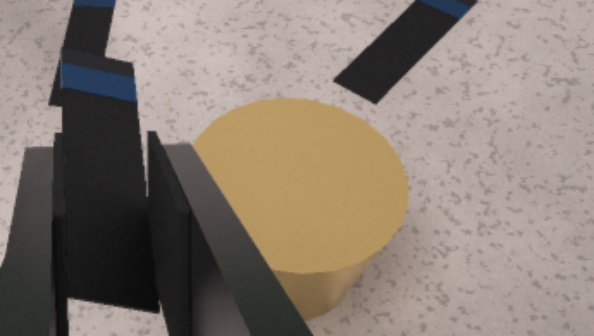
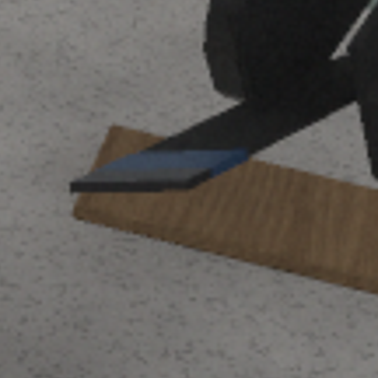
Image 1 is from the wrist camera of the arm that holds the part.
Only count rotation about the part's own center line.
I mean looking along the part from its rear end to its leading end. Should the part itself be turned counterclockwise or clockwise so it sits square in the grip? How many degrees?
counterclockwise, 18°
